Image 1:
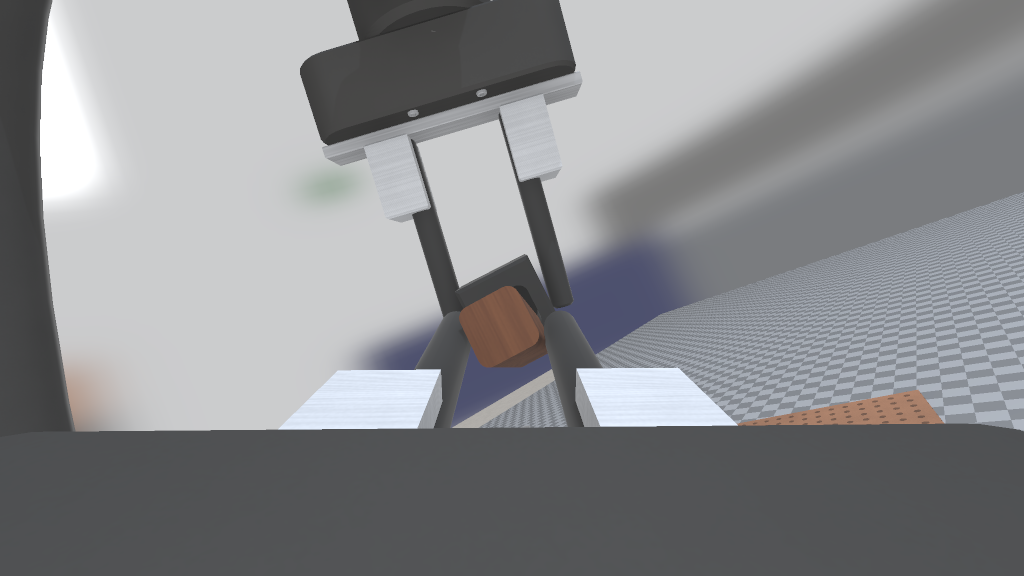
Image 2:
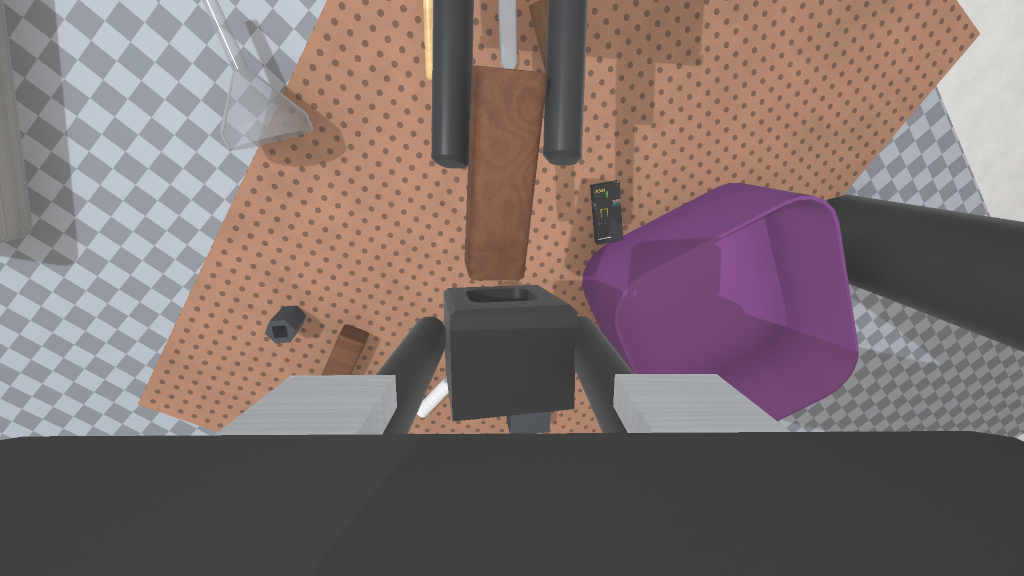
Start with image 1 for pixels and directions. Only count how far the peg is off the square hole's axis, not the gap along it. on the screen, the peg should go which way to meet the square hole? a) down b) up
b
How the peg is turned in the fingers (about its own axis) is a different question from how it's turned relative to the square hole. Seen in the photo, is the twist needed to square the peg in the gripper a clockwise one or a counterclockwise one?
It's a clockwise twist.
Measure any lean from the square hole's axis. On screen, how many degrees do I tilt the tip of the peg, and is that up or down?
16°, up
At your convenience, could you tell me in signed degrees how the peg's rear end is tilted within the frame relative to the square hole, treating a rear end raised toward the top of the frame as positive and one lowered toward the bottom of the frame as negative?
+16°
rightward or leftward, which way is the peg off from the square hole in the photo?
rightward
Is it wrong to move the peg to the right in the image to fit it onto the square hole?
Yes
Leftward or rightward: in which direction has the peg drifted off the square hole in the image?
Rightward
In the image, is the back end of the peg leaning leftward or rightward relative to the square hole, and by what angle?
Leftward, 10°
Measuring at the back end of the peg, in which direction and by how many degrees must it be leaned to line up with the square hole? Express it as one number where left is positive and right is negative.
-10°
